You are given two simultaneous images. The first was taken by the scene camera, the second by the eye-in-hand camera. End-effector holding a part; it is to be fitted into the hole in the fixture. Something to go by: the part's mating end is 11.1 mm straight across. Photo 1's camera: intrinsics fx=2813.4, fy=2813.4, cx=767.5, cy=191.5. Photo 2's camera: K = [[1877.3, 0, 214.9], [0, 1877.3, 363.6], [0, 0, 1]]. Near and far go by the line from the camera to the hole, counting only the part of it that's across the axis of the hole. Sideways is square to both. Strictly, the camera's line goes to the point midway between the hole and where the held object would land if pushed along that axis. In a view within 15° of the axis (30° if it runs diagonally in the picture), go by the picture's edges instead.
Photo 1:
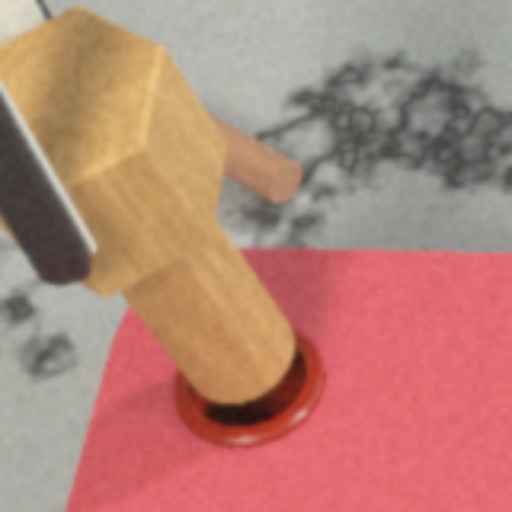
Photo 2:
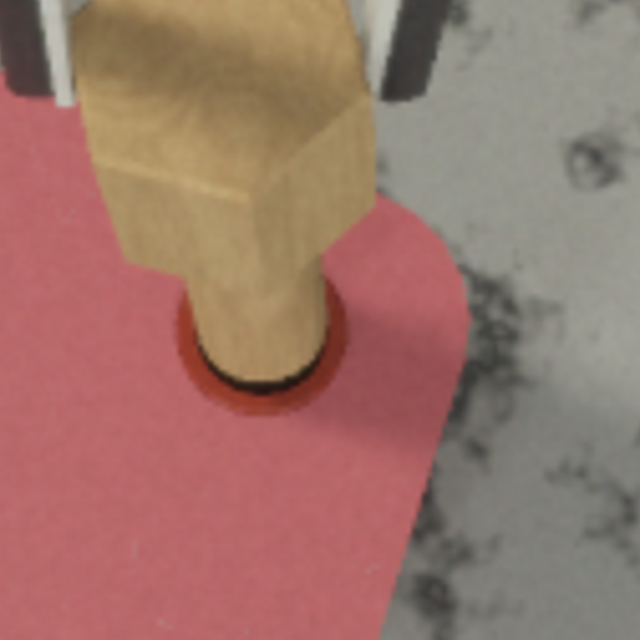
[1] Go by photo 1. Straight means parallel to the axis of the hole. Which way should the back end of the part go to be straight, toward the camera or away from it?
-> Away from the camera, by 4°.

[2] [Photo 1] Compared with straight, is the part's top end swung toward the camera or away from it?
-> The top end is swung toward the camera.

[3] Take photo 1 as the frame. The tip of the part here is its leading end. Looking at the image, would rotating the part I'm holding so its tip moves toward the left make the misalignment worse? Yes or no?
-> No

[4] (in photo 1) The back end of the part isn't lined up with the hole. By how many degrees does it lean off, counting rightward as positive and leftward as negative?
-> -10°
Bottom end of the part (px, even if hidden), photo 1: (245, 359)
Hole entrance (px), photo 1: (247, 378)
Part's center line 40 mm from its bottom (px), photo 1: (86, 144)
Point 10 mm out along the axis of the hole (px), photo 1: (227, 318)
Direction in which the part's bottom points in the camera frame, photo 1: [0.19, 0.52, 0.83]
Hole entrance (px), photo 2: (261, 329)
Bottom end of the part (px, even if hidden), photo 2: (263, 325)
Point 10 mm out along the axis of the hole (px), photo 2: (266, 305)
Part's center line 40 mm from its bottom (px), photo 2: (225, 108)
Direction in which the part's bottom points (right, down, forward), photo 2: [0.09, 0.34, 0.94]
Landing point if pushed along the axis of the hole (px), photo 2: (261, 333)
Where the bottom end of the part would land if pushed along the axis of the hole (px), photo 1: (251, 378)
